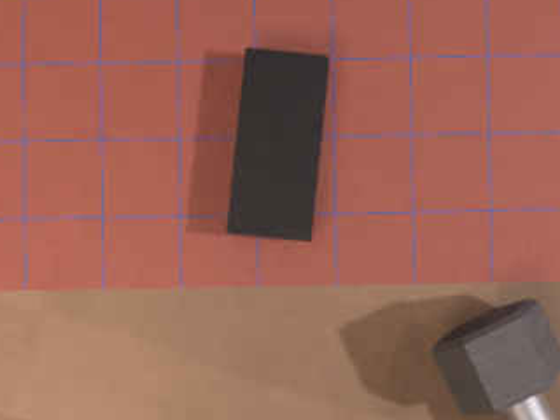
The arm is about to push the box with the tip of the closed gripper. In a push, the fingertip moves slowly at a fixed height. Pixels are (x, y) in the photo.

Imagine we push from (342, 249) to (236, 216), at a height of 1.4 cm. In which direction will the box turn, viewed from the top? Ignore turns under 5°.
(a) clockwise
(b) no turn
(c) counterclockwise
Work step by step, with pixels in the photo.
In the photo, it goes mostly left.
The center of mass is at (279, 146).
The push's line passes below the center of mass.
Pushing left, below the center of mass, turns it clockwise.
Answer: a
